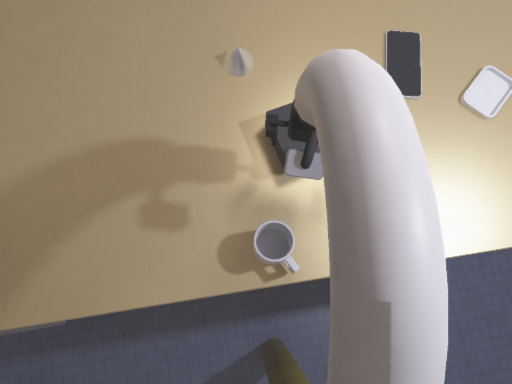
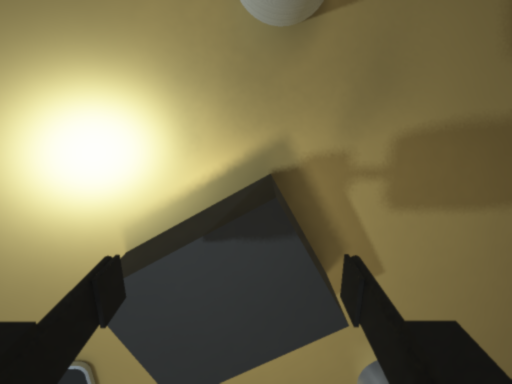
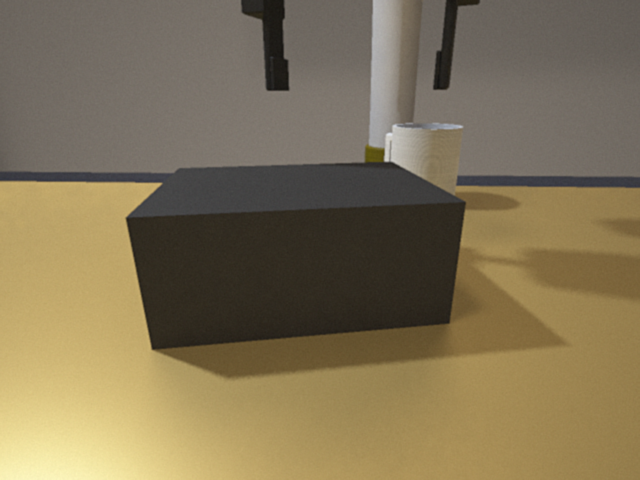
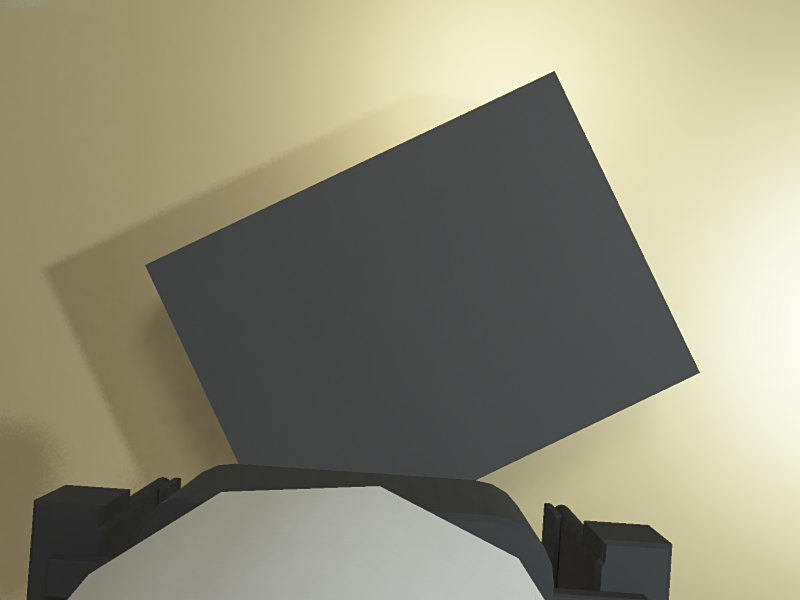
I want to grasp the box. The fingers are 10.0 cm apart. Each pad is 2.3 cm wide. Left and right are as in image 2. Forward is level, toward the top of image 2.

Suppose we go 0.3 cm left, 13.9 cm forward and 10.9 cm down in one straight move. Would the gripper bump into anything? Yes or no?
Yes
